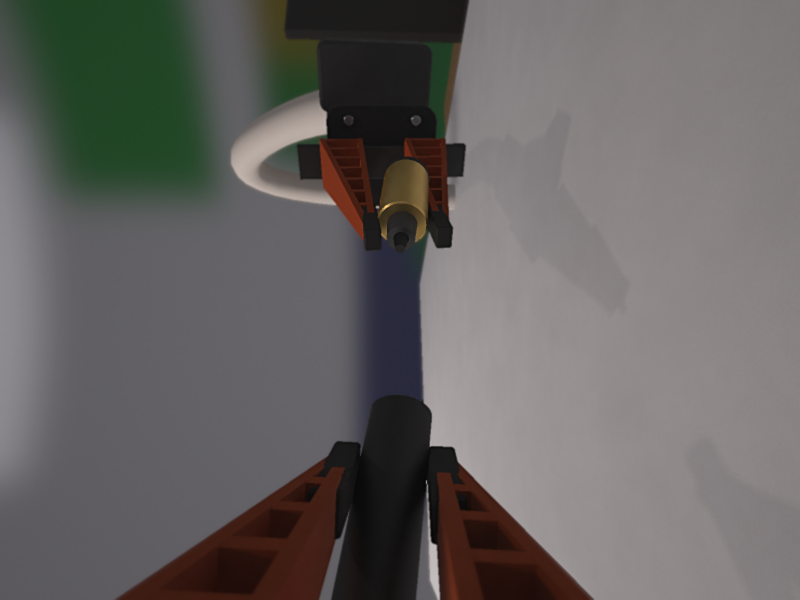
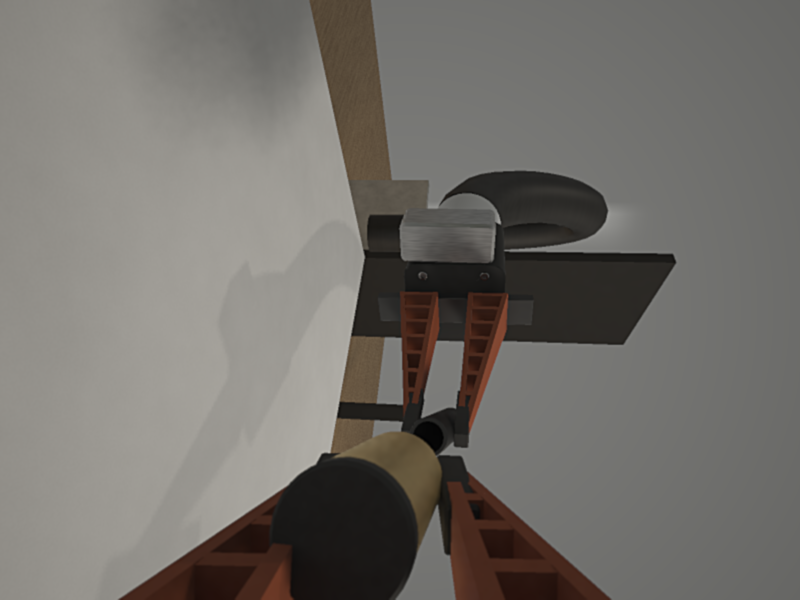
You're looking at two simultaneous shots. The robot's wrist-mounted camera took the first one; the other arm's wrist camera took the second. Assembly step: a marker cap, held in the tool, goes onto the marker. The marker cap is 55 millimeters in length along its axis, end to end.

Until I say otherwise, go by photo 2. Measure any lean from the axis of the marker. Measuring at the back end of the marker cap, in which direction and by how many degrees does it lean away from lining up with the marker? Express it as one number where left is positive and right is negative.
-4°
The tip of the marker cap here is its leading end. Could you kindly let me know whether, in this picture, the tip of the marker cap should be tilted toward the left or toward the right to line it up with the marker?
The tip should be tilted toward the right.
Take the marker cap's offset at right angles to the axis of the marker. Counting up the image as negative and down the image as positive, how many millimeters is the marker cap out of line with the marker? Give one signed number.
+1.4 mm
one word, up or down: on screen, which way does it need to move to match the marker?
up
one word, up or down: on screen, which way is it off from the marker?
down
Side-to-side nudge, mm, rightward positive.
3.9 mm
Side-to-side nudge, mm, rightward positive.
3.9 mm
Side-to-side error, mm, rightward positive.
-3.9 mm
